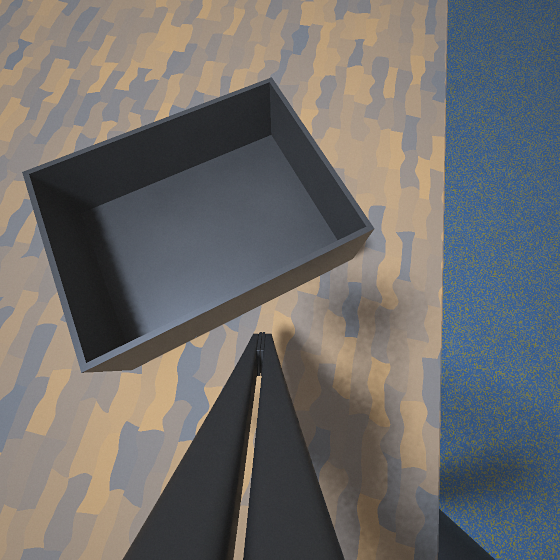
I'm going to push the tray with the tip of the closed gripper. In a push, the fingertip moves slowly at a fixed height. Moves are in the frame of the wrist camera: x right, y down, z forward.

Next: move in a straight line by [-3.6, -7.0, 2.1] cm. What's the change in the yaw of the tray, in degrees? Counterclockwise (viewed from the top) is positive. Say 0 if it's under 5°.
0

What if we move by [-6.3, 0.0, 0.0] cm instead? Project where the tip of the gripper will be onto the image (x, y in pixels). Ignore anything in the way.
[159, 344]

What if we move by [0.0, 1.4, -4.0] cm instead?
[257, 393]
